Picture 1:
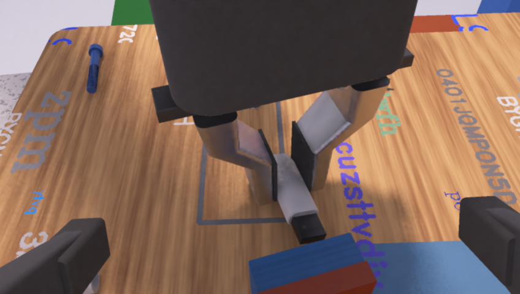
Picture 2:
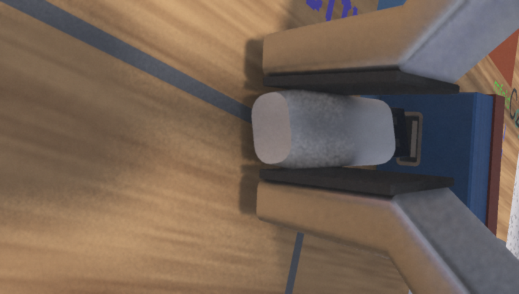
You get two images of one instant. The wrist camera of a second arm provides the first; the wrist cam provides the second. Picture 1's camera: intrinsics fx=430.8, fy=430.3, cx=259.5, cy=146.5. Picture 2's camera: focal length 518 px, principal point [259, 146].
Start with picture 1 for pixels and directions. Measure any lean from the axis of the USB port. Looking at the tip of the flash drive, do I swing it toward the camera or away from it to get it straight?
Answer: Away

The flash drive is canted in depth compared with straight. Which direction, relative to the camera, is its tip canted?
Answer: Toward the camera

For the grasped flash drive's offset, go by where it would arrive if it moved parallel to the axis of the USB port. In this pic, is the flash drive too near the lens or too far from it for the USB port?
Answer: Too near

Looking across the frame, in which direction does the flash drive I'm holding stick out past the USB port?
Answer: To the right.
